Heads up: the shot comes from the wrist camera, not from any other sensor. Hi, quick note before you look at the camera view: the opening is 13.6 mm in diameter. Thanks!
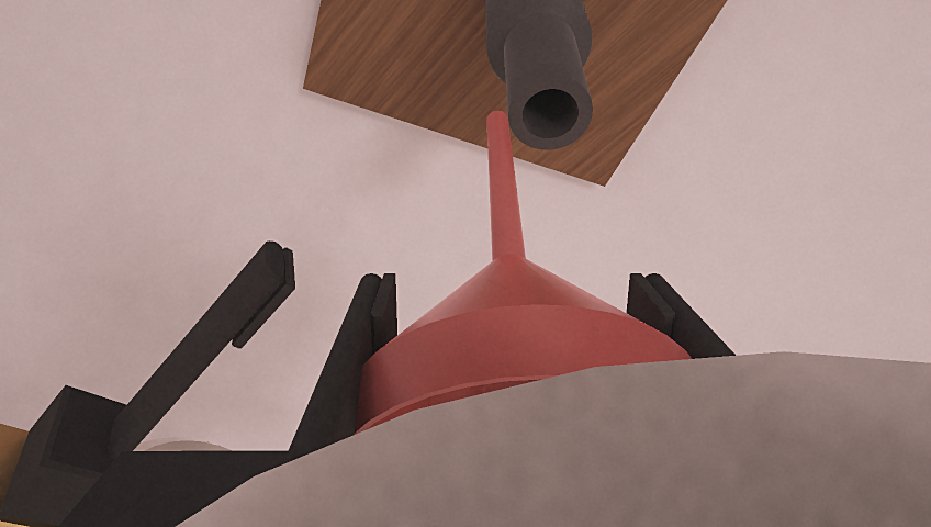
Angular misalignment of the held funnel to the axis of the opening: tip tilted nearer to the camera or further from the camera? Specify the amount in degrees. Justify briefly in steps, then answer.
If it were straight, the held funnel would be seen about 31° from end-on
It's seen about 33° from end-on
Its tail end leans 33 - 31 = 2° further from the camera, so its tip points nearer to the camera
Answer: 2° nearer
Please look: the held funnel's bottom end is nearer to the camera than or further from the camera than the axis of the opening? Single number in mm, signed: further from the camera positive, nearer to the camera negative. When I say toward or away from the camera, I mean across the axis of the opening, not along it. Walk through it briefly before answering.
Tip at x=497, y=119, opening at x=550, y=114
Gap along the axis ≈ 2.9 mm
Pushed straight in, it lands at x=497, y=113
Its miss has a component of 7.9 px nearer to the camera
Scale that way ≈ 3.63 px/mm
Offset = 7.9 / 3.63 = 2.2 mm
Answer: -2.2
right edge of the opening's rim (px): x=578, y=110
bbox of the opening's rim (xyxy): [522, 89, 578, 138]
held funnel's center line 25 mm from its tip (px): x=502, y=186
